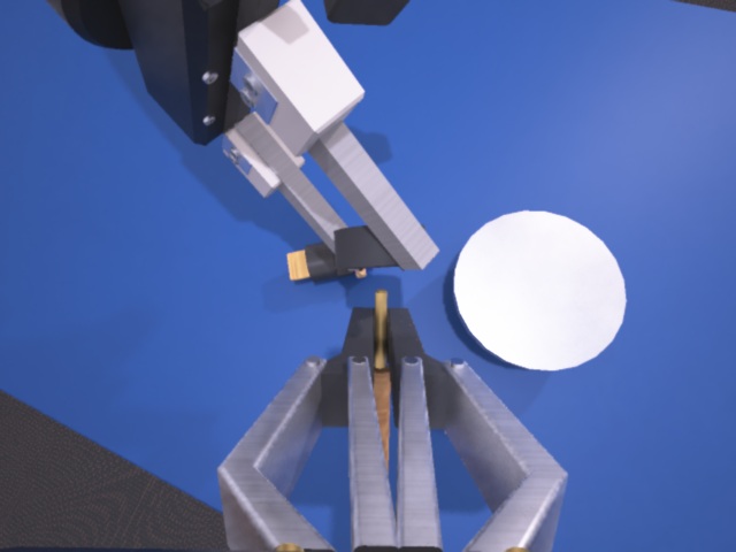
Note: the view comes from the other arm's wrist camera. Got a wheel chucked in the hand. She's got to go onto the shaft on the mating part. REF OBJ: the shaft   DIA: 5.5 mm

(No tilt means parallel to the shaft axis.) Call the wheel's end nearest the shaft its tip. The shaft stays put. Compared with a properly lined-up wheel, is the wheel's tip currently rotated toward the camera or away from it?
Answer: The tip is rotated 8° toward the camera.
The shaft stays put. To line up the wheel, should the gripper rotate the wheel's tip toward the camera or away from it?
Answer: Rotate the tip 8° away from the camera.
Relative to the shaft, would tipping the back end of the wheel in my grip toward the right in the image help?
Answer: Yes
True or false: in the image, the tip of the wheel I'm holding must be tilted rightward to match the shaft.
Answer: False
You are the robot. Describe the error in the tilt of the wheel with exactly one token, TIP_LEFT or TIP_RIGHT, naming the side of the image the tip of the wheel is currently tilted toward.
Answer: TIP_RIGHT
